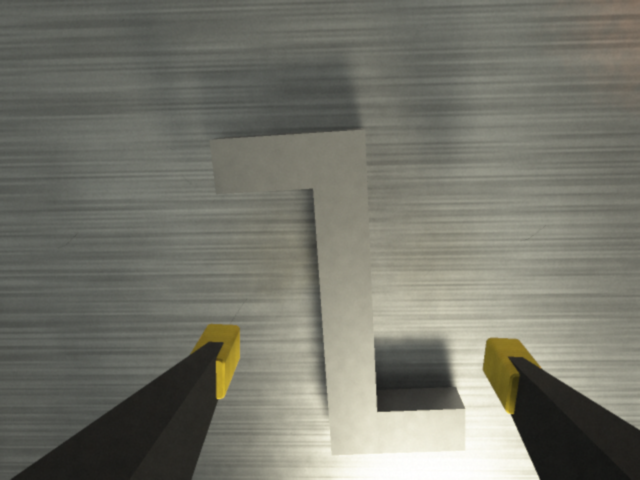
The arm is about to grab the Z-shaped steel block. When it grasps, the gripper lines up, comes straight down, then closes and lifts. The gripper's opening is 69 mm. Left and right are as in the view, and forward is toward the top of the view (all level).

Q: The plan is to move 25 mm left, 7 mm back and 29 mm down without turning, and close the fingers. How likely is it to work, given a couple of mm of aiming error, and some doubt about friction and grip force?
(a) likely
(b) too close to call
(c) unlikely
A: a

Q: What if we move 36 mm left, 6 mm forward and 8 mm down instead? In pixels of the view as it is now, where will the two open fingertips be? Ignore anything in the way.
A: (123, 310) and (353, 321)

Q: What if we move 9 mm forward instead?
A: (239, 314) and (486, 326)

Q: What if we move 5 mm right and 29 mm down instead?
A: (271, 304) and (474, 314)

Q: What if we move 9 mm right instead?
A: (272, 342) and (516, 355)

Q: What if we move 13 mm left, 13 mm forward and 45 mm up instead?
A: (125, 382) and (486, 401)

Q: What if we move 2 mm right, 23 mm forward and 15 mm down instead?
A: (252, 250) and (481, 260)
